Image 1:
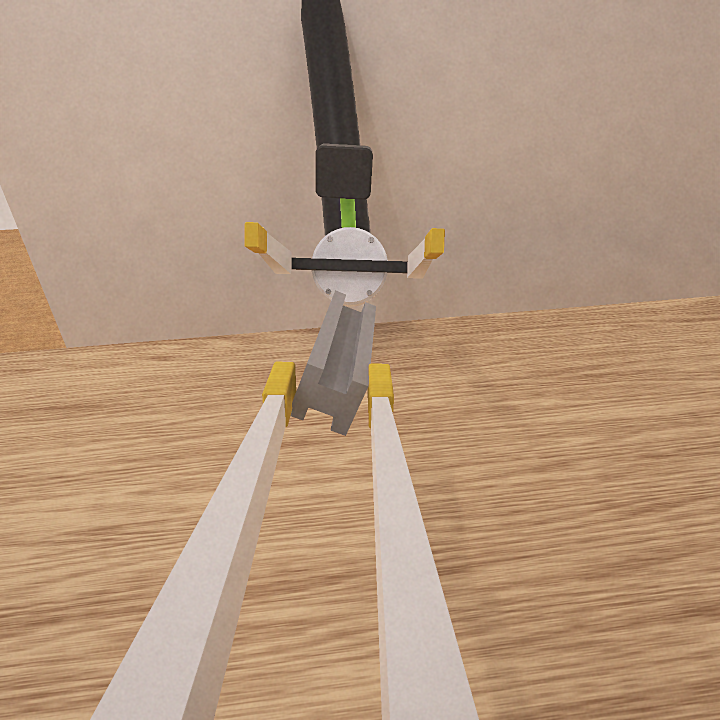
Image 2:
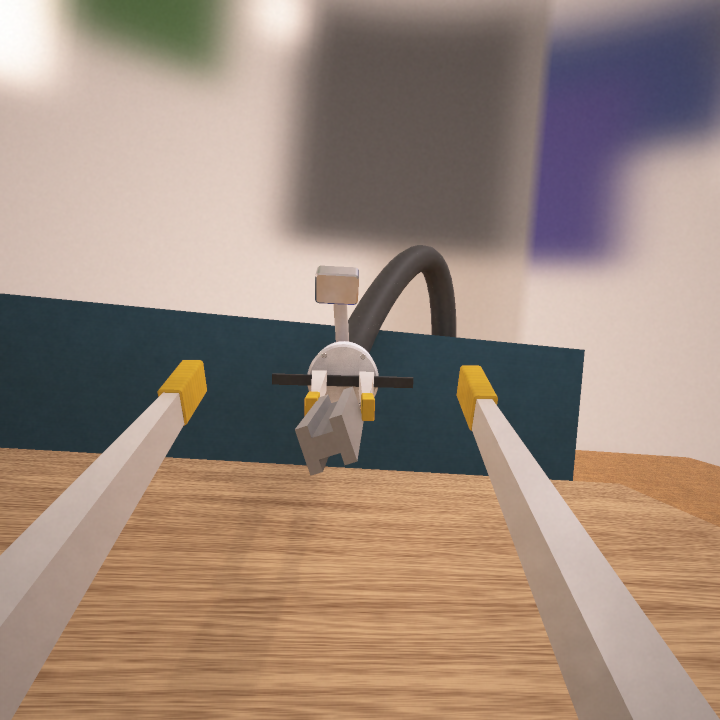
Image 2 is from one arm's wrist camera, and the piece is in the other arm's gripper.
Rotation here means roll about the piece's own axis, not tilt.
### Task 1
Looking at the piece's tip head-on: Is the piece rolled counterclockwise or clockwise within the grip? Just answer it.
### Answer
Counterclockwise

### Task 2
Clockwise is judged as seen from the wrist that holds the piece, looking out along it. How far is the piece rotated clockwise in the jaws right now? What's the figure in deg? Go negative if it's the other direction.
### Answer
19.9

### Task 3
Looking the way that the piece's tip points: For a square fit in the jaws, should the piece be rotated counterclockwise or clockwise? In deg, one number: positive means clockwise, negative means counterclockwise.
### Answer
-19.9

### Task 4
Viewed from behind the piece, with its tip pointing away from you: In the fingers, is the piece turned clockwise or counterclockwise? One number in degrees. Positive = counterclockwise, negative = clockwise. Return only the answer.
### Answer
-19.9

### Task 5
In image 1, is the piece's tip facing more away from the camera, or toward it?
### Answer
Away
